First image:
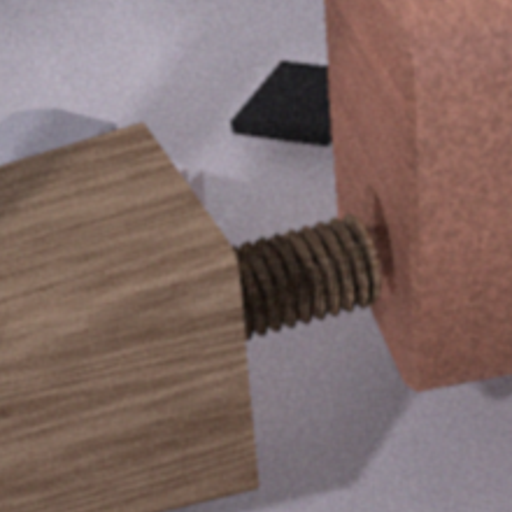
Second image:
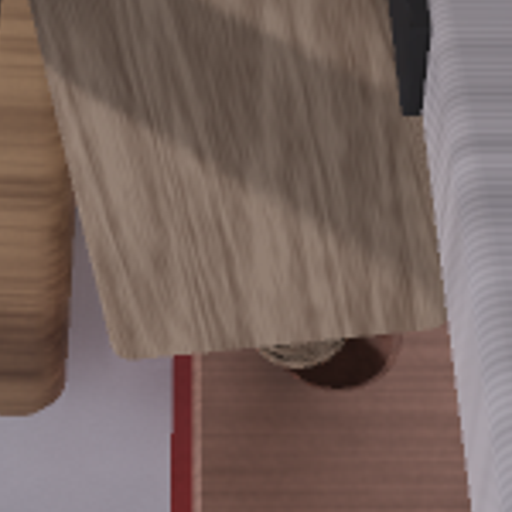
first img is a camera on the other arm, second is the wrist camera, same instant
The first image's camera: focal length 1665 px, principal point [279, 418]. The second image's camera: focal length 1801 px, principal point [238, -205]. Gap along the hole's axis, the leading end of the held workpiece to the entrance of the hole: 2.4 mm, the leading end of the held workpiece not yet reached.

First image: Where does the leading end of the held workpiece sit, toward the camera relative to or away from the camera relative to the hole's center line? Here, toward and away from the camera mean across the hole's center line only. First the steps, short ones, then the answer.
The first image: tip at [363, 259], hole at [378, 245]
The second image: tip at [300, 325], hole at [334, 332]
Let g be the gap along the axis, d the offset away from the first image's camera, and s the offset downward in the first image
s ≈ 1.1 mm
In the first image it looks 1.7 mm out along the axis: 0.98 g + 0.19 d = 1.7
In the second image it looks -3.3 mm across the axis (right is positive): 0.76 d - 0.66 s = -3.3
Solving: g = 2.4 mm, d = -3.4 mm
Answer: Toward
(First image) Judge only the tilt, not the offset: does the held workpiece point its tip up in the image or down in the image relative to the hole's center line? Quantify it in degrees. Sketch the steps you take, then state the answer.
Tip at [363, 259]
30 mm back along its center line: [84, 335]
If it were straight, that would be at [75, 311]
The difference has a component of 25.0 px down in the image
At about 10.06 px/mm, that's 25.0 / 10.06 = 2.5 mm
Its tail end leans asin(2.5 / 30) = 5° that way, so its tip points up in the image
Answer: Up, 5°
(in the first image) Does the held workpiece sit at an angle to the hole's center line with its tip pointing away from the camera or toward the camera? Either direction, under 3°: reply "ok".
Away
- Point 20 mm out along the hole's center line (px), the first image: [192, 279]
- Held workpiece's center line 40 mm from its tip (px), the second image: [238, 35]
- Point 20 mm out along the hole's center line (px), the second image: [345, 197]
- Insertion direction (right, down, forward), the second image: [-0.02, 0.79, 0.61]
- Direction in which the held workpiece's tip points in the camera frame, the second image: [0.15, 0.77, 0.62]
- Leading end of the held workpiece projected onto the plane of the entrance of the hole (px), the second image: [299, 341]
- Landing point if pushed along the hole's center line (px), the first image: [386, 255]
